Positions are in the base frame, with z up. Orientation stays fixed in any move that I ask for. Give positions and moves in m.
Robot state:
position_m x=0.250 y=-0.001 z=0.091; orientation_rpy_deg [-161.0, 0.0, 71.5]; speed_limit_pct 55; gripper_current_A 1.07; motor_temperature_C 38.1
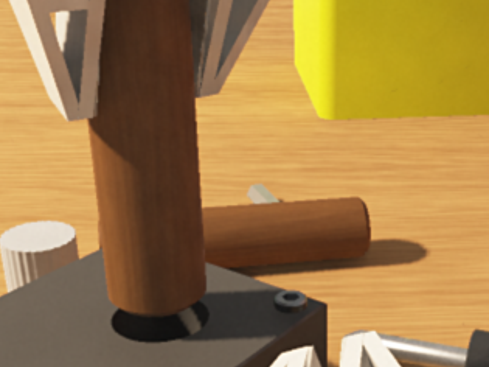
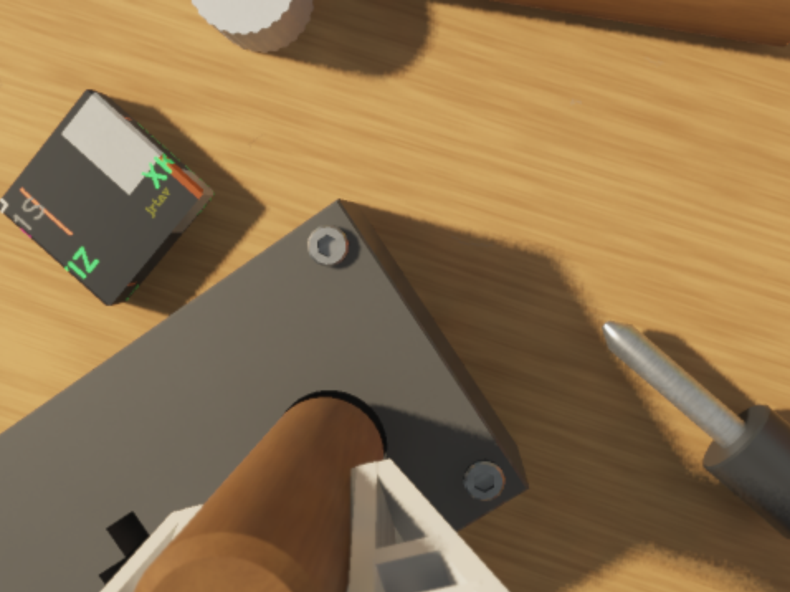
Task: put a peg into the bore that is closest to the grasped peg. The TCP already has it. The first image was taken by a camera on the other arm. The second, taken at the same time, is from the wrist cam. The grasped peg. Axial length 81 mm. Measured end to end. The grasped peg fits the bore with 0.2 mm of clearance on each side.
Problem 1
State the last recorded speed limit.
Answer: 55%
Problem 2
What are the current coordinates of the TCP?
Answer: x=0.250 y=-0.001 z=0.091
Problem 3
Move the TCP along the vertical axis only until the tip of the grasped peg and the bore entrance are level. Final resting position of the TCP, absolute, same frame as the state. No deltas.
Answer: x=0.250 y=-0.001 z=0.086
